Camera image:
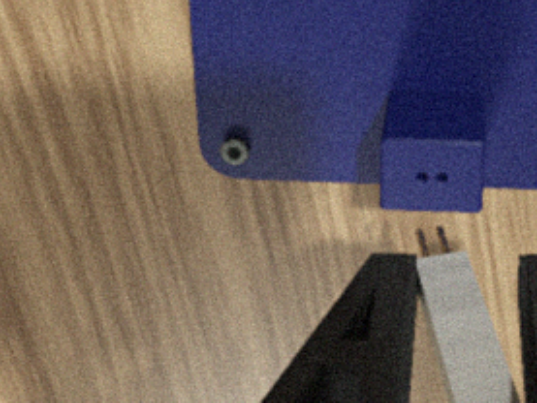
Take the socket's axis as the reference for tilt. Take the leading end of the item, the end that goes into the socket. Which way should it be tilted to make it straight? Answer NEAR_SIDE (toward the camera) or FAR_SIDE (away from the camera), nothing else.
FAR_SIDE
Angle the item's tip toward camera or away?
away
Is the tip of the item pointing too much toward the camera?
Yes
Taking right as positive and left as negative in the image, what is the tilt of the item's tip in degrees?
-15°
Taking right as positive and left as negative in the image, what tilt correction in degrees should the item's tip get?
15°
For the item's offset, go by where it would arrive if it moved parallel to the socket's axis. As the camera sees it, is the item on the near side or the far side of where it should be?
the far side
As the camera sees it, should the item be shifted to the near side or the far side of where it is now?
the near side
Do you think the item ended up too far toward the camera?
No
